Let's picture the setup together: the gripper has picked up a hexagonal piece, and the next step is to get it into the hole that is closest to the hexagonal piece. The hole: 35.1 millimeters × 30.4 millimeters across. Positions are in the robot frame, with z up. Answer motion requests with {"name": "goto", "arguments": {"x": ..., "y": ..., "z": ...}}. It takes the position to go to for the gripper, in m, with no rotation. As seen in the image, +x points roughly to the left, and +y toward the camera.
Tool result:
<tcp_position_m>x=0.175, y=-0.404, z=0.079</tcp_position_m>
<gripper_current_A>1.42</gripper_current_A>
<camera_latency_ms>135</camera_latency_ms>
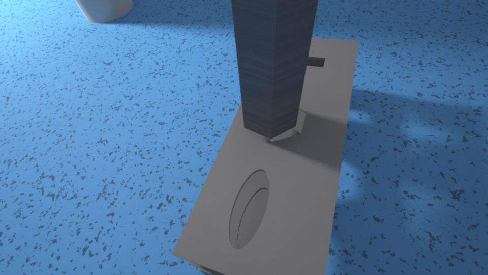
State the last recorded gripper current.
1.42 A

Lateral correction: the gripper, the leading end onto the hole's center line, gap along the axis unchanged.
{"name": "goto", "arguments": {"x": 0.169, "y": -0.405, "z": 0.079}}
